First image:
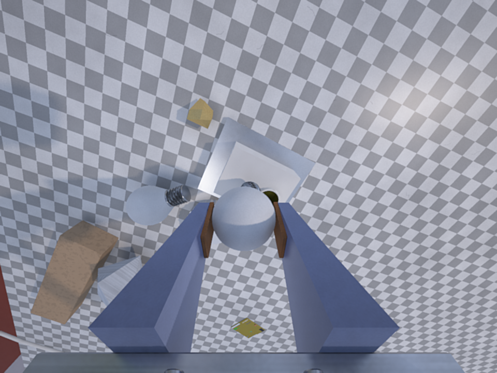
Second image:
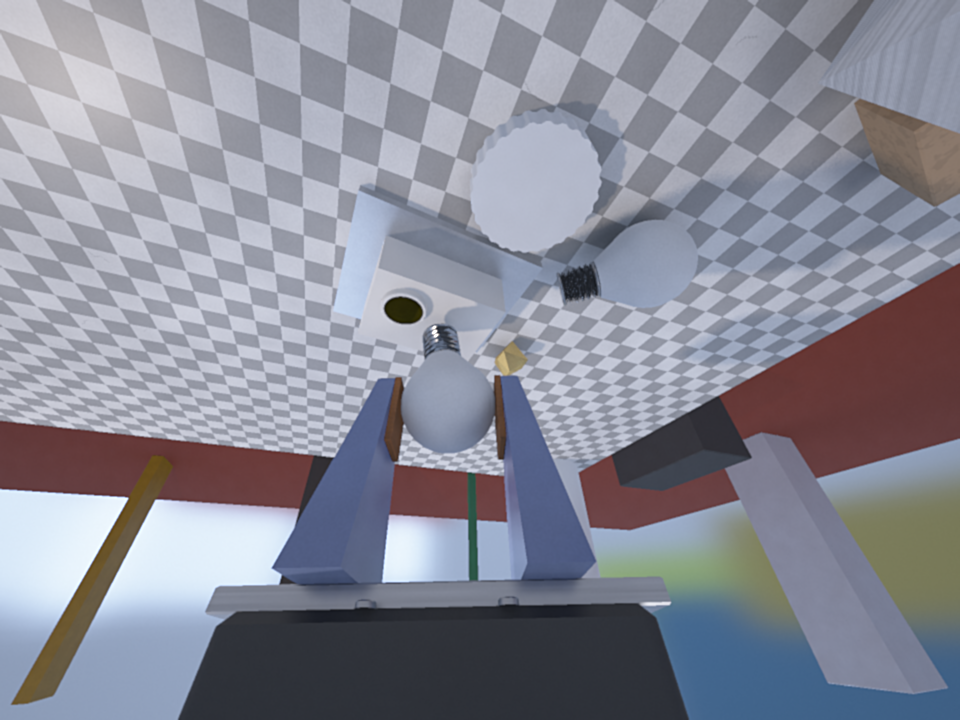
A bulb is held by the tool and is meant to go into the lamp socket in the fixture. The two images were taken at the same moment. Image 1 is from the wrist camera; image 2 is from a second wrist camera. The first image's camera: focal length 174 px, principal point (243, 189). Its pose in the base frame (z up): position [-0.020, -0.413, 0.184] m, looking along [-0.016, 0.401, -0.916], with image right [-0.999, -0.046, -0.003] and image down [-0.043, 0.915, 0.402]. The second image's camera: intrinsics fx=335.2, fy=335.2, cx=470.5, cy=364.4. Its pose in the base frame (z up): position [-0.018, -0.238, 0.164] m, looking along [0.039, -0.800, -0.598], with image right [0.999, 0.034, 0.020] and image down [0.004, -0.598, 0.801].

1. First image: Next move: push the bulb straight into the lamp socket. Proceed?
No. Swing the bulb's rear end 7 degrees right, pivoting on its leading end. Shift the bulb 13 mm right and 14 mm to the far side. Then slide it straight in.
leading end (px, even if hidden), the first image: (250, 190)
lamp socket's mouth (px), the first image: (268, 200)
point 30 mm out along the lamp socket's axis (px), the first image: (273, 220)
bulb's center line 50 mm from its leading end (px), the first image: (241, 229)
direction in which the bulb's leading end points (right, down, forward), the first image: [0.13, -0.41, 0.90]
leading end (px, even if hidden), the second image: (440, 335)
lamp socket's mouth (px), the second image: (403, 311)
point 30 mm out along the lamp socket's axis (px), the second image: (396, 363)
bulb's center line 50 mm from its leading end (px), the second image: (451, 430)
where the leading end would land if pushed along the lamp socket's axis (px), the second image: (440, 327)
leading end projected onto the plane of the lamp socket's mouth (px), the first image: (249, 188)
